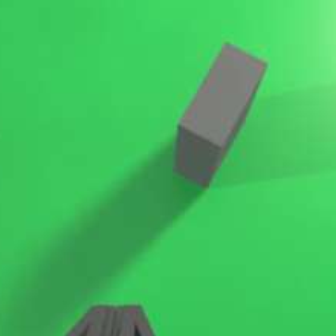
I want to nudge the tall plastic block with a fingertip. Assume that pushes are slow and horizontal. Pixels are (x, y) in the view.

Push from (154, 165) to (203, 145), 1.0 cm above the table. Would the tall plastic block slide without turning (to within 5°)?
No.
